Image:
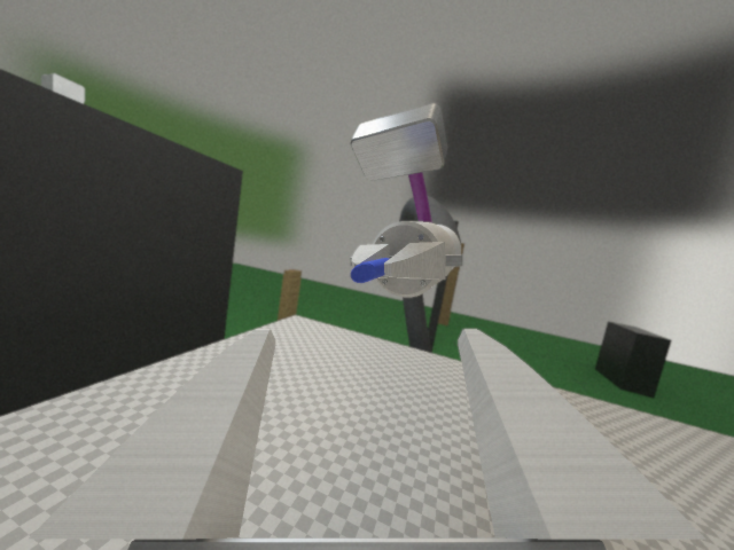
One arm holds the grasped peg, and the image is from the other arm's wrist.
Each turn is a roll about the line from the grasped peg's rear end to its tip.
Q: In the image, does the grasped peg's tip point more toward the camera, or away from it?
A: toward
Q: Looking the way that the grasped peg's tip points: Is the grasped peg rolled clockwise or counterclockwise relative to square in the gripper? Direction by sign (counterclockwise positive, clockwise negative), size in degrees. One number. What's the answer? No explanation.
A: -18
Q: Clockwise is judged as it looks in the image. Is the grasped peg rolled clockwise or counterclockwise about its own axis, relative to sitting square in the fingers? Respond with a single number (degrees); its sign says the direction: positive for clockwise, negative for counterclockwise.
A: -18
